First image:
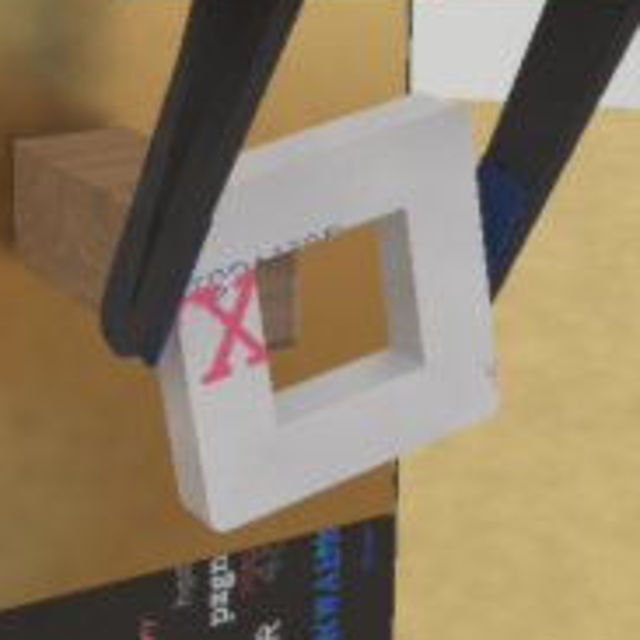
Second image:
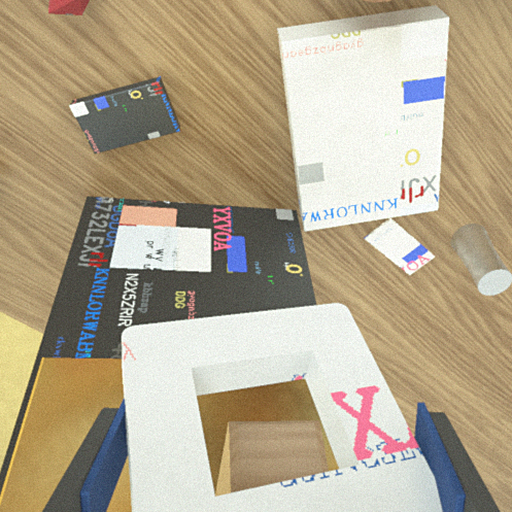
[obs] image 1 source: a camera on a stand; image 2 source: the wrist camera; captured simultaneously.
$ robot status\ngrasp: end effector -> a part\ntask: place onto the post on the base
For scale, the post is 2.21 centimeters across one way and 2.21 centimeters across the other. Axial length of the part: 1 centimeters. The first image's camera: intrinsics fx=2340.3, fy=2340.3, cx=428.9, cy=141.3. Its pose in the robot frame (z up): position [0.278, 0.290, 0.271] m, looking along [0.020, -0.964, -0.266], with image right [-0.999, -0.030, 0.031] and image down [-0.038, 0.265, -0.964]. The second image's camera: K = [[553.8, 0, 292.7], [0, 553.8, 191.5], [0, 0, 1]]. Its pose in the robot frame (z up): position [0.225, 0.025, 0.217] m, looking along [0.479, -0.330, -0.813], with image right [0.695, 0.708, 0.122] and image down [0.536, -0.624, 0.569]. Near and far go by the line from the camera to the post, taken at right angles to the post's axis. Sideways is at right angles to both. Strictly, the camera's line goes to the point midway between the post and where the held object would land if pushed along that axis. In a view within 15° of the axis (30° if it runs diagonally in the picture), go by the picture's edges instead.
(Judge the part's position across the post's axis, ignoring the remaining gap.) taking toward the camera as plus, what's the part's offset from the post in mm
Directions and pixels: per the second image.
+3.3 mm
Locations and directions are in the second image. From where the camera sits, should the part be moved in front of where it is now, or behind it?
behind
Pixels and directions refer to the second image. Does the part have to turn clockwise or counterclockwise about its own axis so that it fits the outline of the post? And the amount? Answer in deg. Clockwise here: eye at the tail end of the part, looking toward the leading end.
10° clockwise
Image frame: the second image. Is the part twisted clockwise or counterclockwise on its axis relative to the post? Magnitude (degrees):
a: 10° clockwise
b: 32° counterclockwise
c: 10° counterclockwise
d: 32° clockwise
c
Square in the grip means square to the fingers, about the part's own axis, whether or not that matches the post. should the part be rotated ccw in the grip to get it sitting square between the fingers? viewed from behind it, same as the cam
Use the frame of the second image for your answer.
no
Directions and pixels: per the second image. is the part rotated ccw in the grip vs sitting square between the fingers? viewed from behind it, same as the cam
yes
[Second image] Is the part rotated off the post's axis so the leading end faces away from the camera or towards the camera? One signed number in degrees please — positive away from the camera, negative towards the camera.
0
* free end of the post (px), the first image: (244, 294)
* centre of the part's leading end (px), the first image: (307, 297)
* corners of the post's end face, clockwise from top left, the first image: (193, 247), (295, 230), (293, 339), (193, 358)
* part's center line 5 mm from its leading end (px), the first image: (325, 307)
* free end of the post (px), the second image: (281, 461)
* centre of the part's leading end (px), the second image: (264, 442)
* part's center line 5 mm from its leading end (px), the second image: (267, 427)
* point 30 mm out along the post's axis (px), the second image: (306, 373)
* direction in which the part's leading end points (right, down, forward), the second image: [-0.16, 0.83, 0.54]
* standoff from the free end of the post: 10.1 mm
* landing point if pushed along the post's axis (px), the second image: (257, 469)
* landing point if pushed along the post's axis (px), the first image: (274, 278)
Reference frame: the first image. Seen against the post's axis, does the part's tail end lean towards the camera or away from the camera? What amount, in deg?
1° away
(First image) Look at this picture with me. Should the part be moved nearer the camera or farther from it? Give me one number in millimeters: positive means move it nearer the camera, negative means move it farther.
+3.5 mm
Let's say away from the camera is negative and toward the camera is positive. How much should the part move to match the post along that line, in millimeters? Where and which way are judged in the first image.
+3.5 mm
